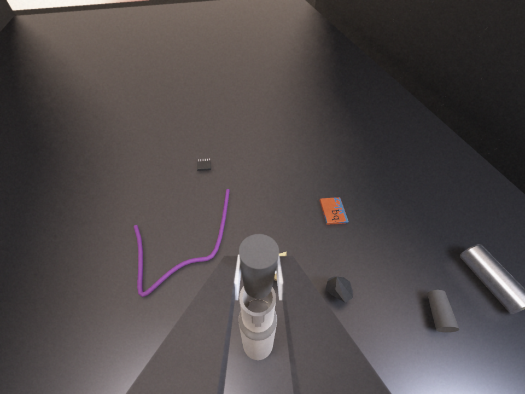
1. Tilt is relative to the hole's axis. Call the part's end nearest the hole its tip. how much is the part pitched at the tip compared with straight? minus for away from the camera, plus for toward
+3°

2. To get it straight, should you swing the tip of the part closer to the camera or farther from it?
farther
